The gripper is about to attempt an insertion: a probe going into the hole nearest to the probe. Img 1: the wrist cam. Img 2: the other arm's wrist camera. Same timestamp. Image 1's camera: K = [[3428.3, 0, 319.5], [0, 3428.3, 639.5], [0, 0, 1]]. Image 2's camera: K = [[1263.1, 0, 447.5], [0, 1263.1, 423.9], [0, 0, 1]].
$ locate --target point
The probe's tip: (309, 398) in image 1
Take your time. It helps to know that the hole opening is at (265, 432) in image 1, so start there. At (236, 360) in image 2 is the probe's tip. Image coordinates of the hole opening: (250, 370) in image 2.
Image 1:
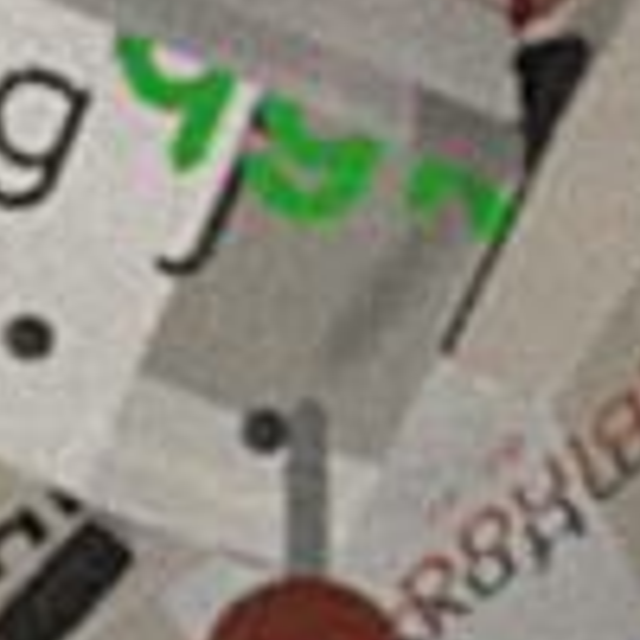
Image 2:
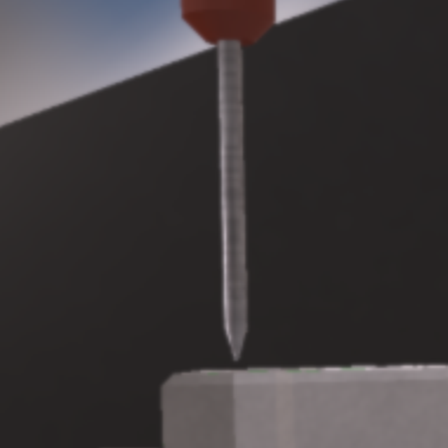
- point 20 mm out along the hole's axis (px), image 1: (251, 626)
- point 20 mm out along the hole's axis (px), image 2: (244, 156)
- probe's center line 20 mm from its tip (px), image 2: (231, 139)
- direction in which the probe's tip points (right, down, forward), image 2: [0.00, 0.99, 0.12]
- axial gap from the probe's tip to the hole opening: 1 mm
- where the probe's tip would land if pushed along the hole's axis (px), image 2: (236, 370)
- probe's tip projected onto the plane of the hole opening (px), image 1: (309, 389)
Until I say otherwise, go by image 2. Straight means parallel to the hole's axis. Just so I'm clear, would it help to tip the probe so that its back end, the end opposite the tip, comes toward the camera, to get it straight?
No
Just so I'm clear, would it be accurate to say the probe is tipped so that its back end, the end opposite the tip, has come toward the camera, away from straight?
Yes
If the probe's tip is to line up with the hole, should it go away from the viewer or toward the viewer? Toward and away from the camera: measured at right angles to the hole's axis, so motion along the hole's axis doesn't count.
away
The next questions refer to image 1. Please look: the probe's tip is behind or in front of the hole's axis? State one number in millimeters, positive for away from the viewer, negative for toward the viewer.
-2
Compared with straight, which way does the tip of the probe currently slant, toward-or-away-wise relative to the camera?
Away from the camera
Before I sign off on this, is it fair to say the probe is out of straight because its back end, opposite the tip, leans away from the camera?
No
